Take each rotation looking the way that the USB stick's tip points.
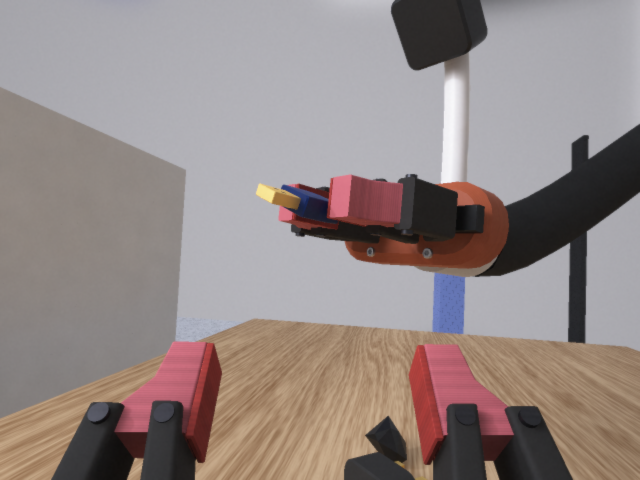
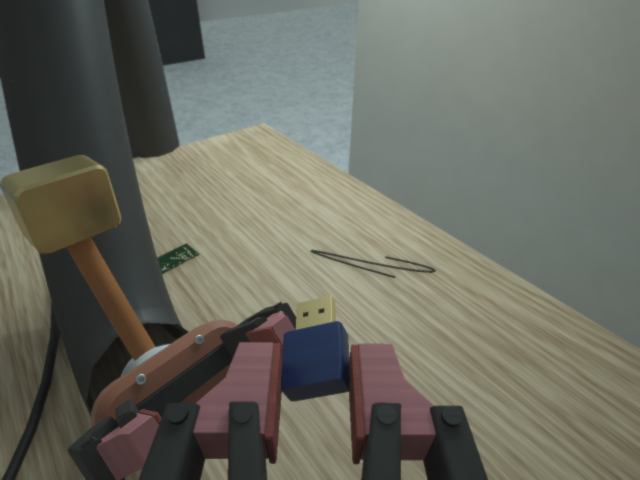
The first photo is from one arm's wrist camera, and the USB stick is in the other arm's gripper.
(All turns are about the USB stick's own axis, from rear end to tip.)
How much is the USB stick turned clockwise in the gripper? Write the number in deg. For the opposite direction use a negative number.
-21
